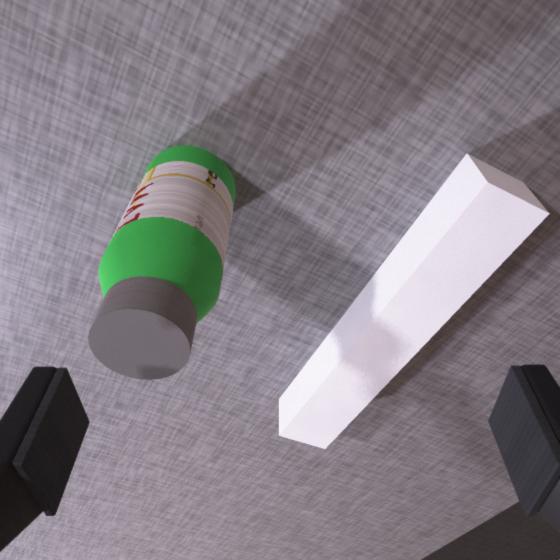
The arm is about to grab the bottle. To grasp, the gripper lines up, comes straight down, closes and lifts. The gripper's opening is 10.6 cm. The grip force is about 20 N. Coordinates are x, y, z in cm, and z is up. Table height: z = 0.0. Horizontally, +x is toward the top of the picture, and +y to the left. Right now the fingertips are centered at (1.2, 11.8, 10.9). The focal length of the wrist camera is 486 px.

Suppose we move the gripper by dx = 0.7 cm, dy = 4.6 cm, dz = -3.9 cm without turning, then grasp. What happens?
It's held firmly, and lifts cleanly.

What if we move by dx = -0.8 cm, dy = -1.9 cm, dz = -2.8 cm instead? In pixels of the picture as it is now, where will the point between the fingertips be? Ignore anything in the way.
(348, 339)

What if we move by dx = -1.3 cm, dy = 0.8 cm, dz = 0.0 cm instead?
(256, 426)

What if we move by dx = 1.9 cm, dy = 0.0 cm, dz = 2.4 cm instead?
(289, 433)

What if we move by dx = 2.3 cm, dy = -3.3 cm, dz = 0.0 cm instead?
(435, 331)

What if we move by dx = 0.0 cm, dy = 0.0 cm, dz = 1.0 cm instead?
(287, 428)

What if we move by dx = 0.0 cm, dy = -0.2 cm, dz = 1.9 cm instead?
(298, 464)

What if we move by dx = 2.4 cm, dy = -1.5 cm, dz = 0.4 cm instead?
(358, 337)
